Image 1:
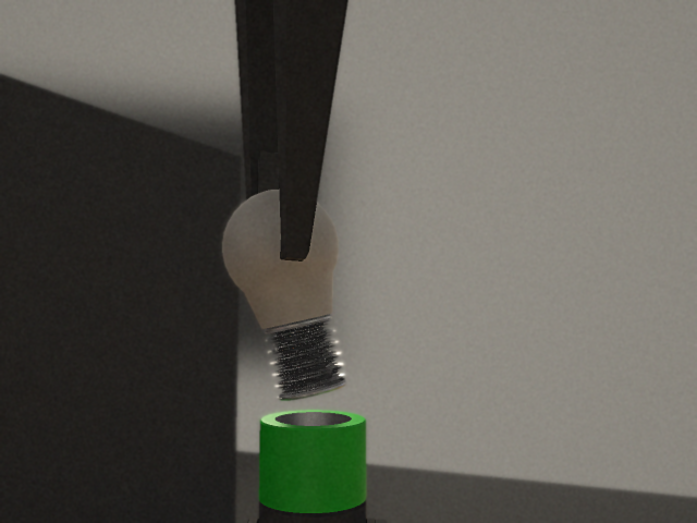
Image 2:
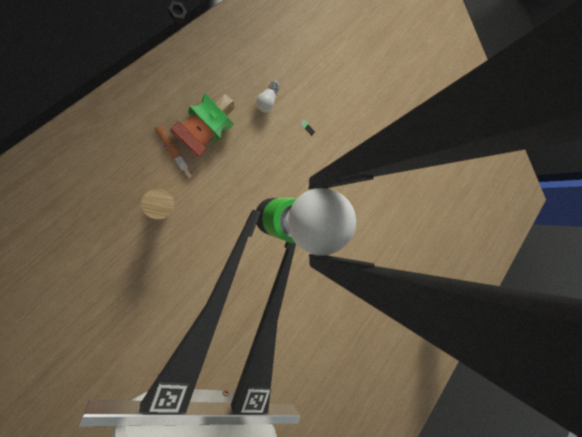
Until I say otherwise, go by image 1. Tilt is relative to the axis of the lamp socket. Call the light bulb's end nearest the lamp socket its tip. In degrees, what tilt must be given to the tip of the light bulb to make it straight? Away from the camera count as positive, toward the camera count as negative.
+1.9°
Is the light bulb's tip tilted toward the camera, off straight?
Yes.
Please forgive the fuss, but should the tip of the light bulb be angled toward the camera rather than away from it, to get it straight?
No
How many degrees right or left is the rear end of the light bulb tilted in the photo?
13.0° left.
